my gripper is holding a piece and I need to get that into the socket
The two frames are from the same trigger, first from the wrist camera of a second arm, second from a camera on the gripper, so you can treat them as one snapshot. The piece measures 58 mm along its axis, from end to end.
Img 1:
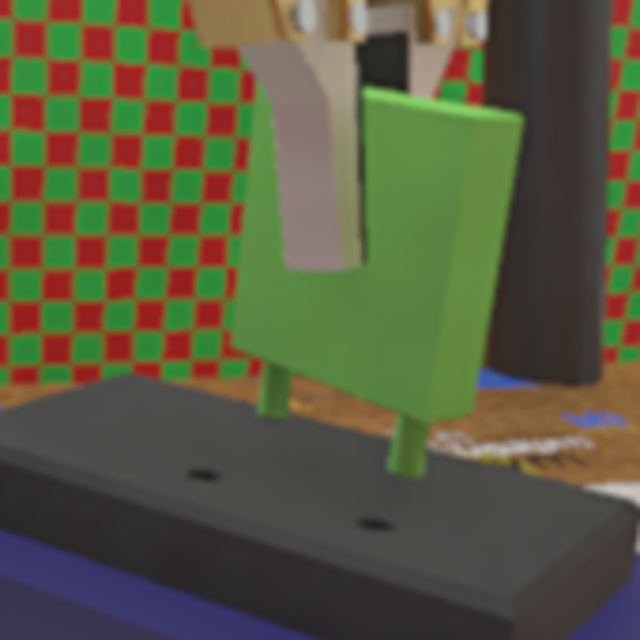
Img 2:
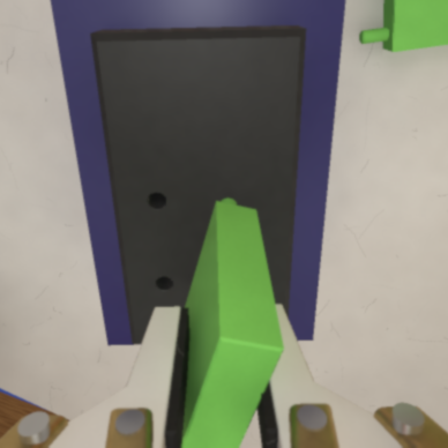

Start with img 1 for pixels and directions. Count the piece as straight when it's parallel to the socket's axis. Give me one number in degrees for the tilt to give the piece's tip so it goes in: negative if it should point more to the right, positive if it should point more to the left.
-2°
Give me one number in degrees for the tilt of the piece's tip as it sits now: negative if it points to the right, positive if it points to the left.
+2°
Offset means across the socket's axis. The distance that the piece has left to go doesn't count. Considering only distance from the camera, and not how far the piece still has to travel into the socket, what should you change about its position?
Move it closer to the camera
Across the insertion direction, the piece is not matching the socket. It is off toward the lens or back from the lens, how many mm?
Back from the lens, 16.3 mm.
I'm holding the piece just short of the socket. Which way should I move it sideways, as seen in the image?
Left.
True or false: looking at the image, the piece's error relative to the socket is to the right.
True
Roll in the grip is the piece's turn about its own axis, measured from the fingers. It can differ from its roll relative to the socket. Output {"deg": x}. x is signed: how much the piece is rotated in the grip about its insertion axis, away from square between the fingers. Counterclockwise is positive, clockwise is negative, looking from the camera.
{"deg": -16}
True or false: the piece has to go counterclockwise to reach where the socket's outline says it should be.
True.
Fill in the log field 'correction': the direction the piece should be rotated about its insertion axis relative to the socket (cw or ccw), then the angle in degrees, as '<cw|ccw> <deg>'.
ccw 16
